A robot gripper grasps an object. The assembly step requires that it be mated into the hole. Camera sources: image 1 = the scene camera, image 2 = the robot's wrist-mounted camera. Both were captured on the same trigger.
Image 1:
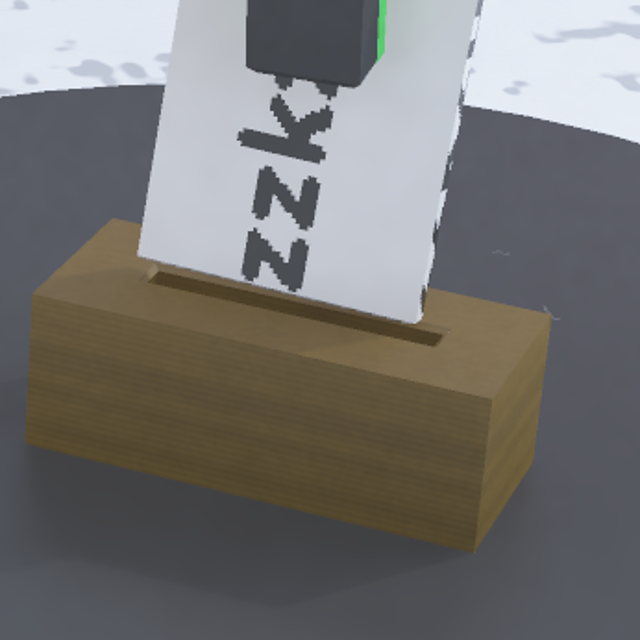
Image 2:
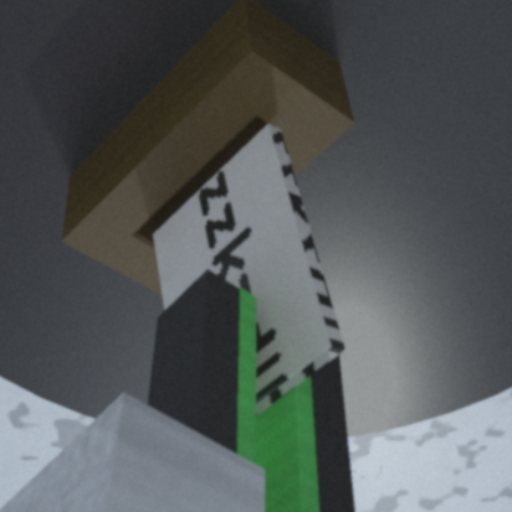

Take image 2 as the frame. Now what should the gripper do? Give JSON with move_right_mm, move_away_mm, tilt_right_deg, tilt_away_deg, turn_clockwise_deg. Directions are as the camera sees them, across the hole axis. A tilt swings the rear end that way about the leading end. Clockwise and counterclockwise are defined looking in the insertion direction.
{"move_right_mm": -1.5, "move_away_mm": 0.8, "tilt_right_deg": -7, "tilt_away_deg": -9, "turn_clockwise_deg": 2}
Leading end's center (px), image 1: (278, 288)
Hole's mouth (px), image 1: (293, 304)
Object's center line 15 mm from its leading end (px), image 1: (309, 111)
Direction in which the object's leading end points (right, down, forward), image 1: [-0.16, 0.94, 0.31]
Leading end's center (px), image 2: (214, 183)
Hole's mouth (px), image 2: (202, 184)
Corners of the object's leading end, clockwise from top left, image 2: (152, 233), (268, 122), (280, 128), (165, 237)
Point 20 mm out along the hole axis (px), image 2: (207, 297)
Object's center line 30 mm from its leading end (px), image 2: (258, 389)
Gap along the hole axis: 1 mm
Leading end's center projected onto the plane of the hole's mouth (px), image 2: (213, 179)
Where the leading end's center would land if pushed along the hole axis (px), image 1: (277, 297)

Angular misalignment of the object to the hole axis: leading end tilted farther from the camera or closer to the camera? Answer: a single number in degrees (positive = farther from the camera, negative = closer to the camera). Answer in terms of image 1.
-10

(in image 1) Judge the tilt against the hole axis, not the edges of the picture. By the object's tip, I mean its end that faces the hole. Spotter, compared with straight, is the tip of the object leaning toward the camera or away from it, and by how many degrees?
Toward the camera, 10°

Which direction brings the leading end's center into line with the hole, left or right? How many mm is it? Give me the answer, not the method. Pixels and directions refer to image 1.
Right, 1 mm

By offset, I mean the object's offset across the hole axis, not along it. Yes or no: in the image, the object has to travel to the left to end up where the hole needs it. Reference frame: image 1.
No
